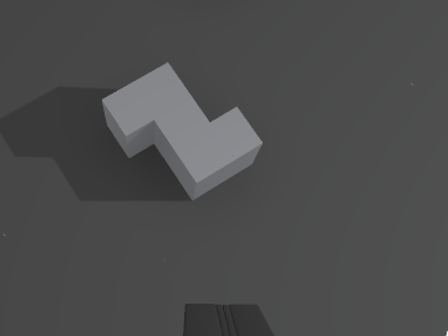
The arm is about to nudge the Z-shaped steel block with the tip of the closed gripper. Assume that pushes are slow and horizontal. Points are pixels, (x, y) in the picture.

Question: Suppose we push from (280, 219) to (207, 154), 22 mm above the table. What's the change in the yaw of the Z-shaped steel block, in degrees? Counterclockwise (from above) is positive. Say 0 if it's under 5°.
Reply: 0
